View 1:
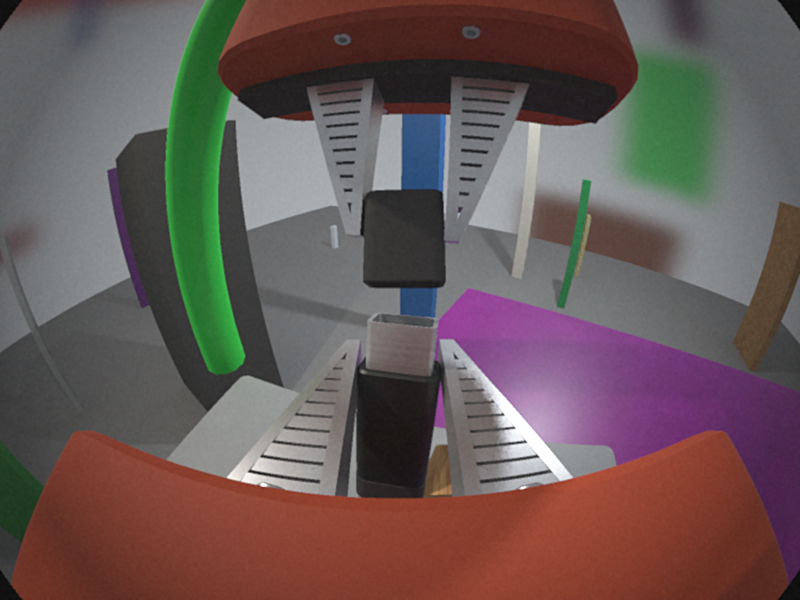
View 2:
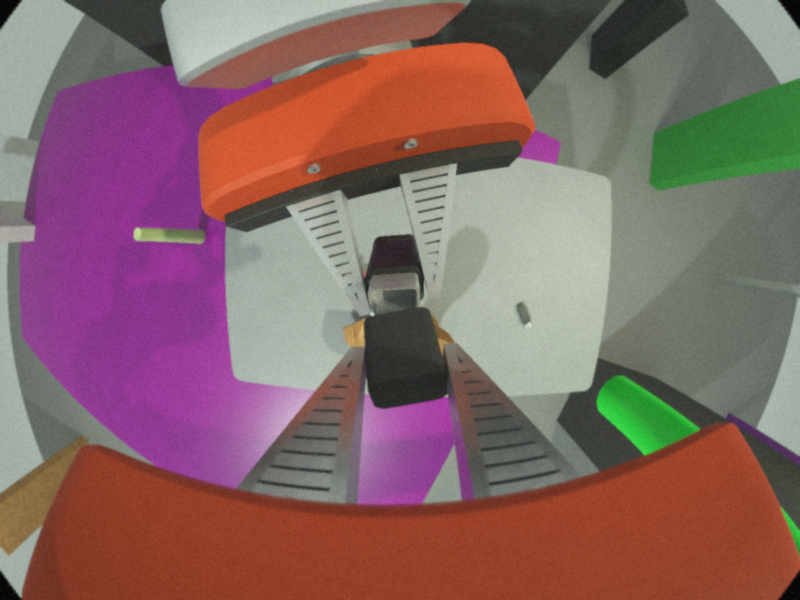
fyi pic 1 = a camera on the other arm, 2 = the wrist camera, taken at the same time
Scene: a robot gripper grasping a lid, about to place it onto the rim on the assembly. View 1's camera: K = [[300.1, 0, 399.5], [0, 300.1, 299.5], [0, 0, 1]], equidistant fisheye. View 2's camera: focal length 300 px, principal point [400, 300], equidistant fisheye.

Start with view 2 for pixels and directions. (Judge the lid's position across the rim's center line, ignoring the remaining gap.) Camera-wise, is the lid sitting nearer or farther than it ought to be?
farther

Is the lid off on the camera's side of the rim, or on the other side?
the other side

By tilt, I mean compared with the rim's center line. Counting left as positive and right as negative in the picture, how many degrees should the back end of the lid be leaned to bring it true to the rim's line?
7°

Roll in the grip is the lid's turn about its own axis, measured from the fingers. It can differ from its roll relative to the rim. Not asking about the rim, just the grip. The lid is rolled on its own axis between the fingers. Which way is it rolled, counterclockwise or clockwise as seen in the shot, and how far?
Counterclockwise, 6°

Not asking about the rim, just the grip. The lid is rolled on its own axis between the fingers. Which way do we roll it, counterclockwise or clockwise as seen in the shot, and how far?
Clockwise, 6°

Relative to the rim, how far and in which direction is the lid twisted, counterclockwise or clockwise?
It's twisted 5° counterclockwise.

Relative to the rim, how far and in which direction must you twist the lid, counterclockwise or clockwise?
Twist it 5° clockwise.

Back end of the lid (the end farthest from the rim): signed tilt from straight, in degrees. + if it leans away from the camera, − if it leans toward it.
14°

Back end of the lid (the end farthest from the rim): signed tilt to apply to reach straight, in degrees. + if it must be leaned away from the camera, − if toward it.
-14°

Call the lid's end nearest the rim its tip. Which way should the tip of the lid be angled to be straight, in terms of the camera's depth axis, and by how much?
Away from the camera, 14°

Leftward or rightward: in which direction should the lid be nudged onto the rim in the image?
Leftward

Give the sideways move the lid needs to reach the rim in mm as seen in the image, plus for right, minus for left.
-1.4 mm

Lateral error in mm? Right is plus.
1.4 mm
